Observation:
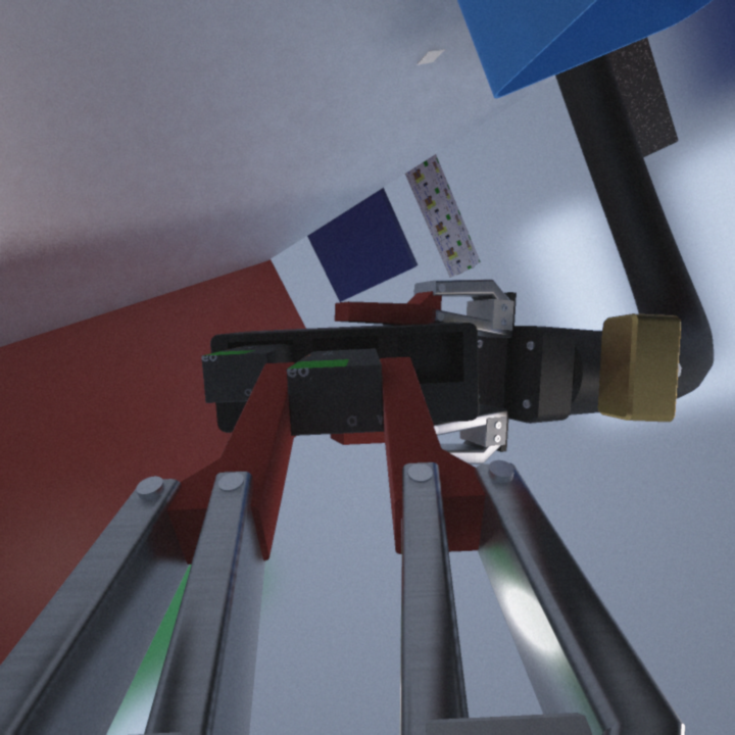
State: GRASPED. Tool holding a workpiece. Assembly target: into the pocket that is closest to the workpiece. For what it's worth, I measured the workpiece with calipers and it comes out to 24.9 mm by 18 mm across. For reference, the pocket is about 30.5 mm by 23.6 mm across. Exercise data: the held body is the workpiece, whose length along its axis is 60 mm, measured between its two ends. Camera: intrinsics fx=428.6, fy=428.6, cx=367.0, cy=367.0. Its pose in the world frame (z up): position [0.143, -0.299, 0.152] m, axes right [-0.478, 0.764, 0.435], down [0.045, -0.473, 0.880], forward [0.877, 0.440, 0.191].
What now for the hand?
It's lined up and straight, so slide it straight in.
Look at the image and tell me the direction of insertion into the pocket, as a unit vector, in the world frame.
[0.87, 0.48, 0.09]
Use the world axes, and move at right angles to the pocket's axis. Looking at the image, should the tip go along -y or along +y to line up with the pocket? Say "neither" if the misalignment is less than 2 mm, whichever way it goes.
neither
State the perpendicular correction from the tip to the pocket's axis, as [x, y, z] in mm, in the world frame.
[0.2, -0.1, -1.4]
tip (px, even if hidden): [345, 372]
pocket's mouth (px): [346, 362]
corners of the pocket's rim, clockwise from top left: [312, 338], [378, 335], [380, 385], [315, 388]
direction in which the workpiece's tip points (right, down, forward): [-0.01, -0.11, 0.99]
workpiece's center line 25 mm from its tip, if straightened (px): [342, 381]
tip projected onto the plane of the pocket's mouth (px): [348, 364]
